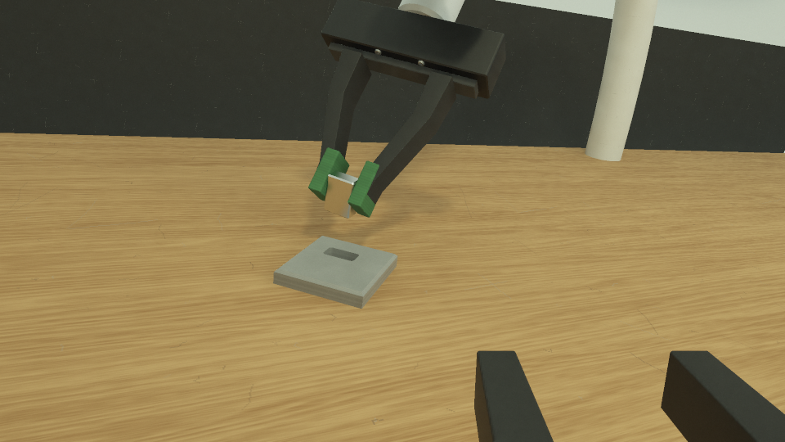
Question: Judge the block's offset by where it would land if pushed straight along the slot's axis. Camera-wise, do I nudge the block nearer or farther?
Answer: nearer

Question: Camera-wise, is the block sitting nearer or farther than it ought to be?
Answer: farther

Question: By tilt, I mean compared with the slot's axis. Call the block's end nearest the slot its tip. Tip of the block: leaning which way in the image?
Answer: Left

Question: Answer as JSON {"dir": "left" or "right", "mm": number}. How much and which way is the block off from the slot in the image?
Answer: {"dir": "left", "mm": 4}

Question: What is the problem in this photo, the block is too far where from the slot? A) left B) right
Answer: A

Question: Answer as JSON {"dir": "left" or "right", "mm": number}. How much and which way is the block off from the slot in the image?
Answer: {"dir": "left", "mm": 4}

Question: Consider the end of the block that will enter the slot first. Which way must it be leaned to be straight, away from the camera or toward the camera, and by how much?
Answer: Toward the camera, 7°

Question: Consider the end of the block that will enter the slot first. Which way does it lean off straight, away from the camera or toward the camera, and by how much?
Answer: Away from the camera, 7°

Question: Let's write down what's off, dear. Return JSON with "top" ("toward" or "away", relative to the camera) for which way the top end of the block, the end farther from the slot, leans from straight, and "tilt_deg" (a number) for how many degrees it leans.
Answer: {"top": "toward", "tilt_deg": 7}
